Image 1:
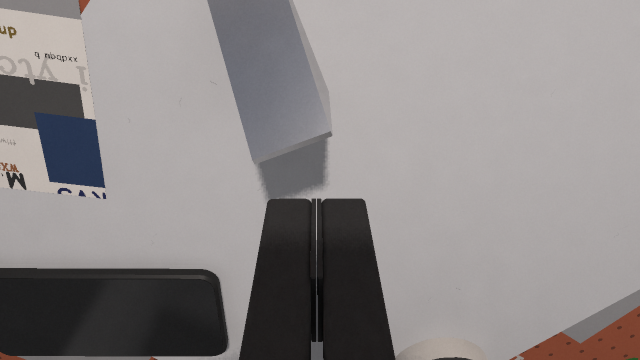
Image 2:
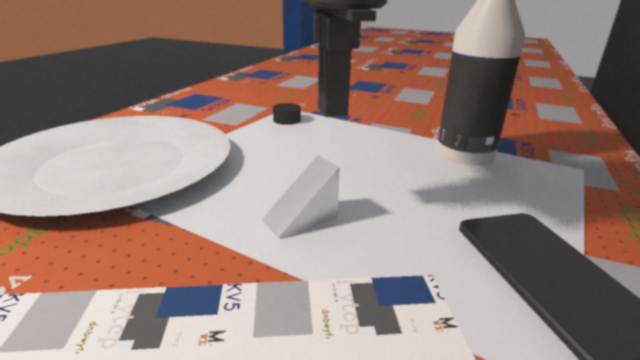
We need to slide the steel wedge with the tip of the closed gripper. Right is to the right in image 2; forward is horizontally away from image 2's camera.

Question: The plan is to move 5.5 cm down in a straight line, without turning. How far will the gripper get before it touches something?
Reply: About 4.2 cm
